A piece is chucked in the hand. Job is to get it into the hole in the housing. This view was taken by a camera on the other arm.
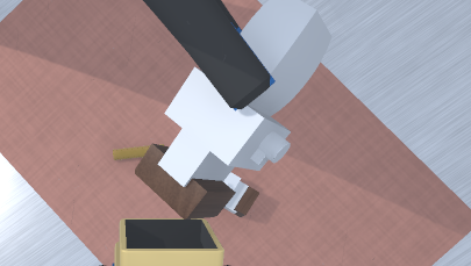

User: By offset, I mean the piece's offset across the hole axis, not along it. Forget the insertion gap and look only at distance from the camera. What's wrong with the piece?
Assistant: Too far from the camera.
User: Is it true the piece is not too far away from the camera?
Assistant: No
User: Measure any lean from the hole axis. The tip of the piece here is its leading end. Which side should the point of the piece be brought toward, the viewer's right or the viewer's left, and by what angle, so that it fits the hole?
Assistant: The viewer's right, 32.1°
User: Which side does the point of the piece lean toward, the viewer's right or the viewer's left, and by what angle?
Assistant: The viewer's left, 32.1°
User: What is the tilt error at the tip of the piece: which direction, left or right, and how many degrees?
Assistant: Left, 32.1°
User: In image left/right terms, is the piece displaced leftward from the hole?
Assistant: No
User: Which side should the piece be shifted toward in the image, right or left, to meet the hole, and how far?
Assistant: Left, 1.9 mm
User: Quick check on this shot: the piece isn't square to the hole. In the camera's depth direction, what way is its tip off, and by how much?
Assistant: Away from the camera, 4.4°
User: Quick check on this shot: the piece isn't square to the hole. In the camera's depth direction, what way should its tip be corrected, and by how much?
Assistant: Toward the camera, 4.4°
